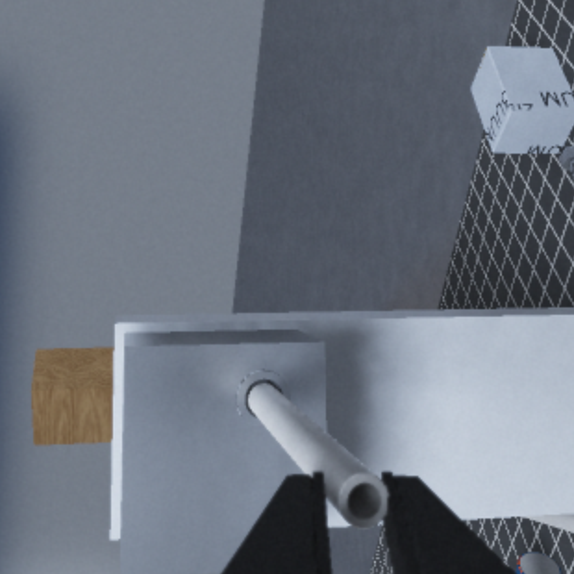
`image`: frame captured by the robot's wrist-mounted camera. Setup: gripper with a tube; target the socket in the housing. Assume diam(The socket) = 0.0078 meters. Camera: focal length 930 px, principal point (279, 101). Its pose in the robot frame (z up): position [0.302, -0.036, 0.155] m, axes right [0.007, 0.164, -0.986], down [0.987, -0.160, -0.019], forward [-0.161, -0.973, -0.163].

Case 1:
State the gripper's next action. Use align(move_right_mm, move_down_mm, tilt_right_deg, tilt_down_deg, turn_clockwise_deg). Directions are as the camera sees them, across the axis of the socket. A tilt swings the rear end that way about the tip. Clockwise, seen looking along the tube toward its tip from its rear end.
align(0.1, -0.1, 0, 0, 0)
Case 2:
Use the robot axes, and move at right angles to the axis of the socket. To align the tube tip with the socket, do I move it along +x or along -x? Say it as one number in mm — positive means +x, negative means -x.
0
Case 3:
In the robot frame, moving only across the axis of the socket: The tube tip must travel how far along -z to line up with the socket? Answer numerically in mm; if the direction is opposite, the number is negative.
0
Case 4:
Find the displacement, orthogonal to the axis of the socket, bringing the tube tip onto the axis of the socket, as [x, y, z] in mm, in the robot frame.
[-0.1, 0.0, -0.1]
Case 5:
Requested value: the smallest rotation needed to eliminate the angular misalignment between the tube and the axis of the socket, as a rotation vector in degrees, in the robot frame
[0, 0, 0]
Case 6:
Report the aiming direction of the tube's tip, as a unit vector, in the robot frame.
[0.00, -1.00, 0.00]
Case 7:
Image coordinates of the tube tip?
(263, 399)
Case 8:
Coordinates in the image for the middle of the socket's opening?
(264, 399)
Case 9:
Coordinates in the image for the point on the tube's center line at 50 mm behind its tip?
(307, 443)
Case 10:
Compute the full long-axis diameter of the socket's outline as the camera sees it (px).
36 px
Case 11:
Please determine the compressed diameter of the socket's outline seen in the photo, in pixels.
34 px
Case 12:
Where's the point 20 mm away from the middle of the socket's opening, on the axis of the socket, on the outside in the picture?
(278, 413)
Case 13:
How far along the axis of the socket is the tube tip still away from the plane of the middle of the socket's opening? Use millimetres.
Can't tell exactly when looking along the axis: about 0 to 20 mm. A look from the side would help.
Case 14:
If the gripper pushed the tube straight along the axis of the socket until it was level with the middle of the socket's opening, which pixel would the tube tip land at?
(263, 399)
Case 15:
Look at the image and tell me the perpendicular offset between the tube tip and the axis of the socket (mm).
0 mm
